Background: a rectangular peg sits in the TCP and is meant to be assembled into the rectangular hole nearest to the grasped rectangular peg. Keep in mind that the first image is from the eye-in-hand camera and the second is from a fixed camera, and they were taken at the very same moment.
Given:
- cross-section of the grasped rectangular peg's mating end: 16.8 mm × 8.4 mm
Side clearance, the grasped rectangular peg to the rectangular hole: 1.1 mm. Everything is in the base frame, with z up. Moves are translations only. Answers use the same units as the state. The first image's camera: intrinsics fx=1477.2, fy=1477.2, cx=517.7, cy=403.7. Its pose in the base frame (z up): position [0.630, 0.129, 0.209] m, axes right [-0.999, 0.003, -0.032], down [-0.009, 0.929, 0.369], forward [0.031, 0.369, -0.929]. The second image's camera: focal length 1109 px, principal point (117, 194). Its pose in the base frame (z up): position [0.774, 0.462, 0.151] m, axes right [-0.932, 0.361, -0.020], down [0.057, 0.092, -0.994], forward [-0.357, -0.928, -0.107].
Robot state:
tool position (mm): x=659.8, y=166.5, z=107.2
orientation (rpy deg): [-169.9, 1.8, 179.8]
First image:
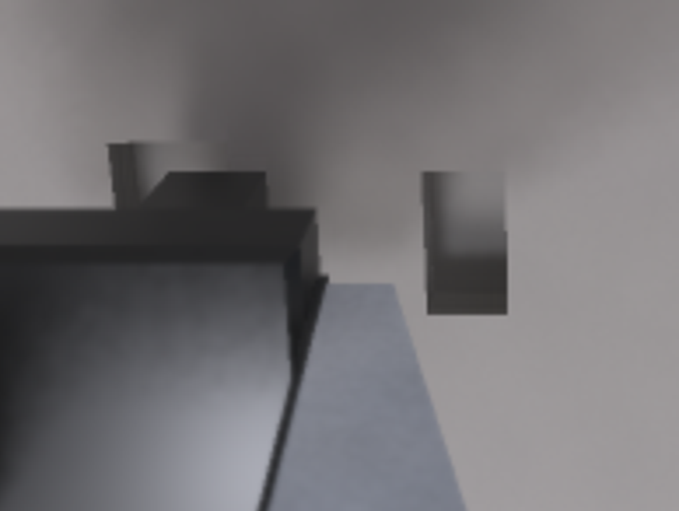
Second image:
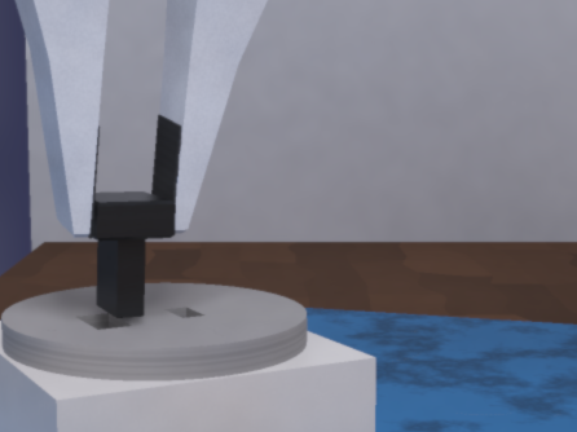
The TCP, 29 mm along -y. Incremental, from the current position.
x=0.0, y=-29.0, z=0.0
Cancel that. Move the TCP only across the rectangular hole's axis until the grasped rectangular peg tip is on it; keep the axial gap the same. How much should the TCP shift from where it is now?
x=4.9, y=-0.8, z=0.0
